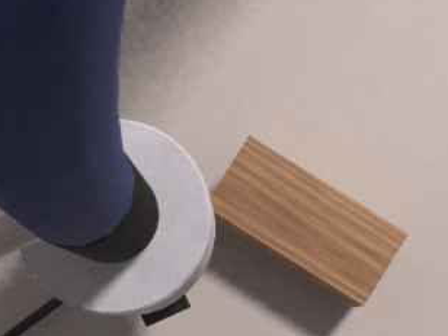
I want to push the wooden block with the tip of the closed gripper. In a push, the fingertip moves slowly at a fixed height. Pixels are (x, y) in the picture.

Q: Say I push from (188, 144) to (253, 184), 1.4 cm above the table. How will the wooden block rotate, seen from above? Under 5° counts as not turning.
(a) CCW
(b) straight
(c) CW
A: b
